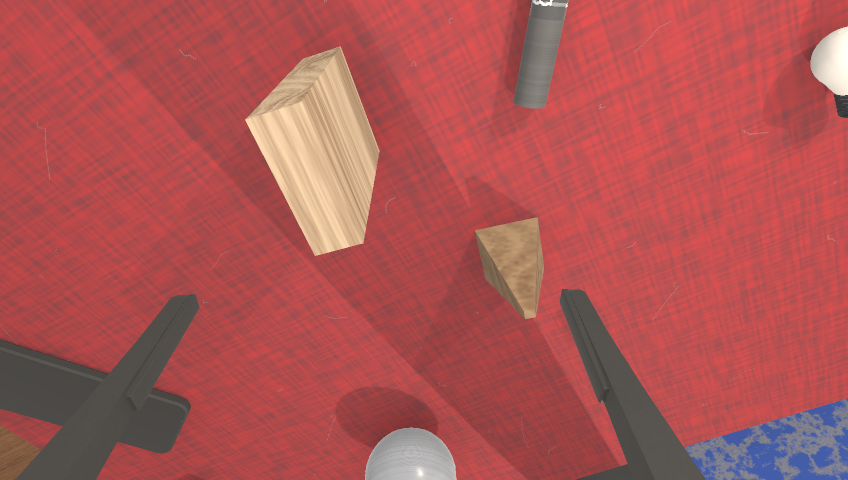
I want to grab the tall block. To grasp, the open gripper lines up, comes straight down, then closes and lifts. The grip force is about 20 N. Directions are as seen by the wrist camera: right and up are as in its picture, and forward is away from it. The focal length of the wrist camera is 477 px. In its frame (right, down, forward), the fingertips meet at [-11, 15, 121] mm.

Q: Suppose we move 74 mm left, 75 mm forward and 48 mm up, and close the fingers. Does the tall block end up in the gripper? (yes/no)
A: no

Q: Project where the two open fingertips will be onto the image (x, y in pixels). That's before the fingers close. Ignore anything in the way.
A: [104, 161] and [327, 158]

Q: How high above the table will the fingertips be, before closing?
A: 64 mm

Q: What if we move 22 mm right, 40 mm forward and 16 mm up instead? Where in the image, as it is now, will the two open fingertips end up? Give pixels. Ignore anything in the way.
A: [319, 237] and [590, 234]

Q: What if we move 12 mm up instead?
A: [198, 253] and [560, 248]
